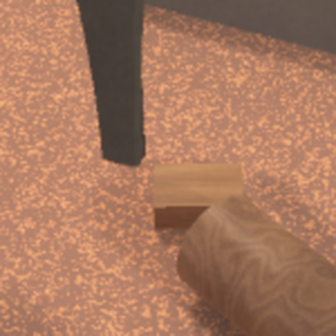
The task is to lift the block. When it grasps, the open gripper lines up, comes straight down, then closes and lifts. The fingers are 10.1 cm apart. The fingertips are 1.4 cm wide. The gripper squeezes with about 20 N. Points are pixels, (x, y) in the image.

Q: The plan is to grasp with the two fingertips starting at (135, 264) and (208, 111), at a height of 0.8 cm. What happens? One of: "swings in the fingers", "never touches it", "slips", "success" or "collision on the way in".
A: success
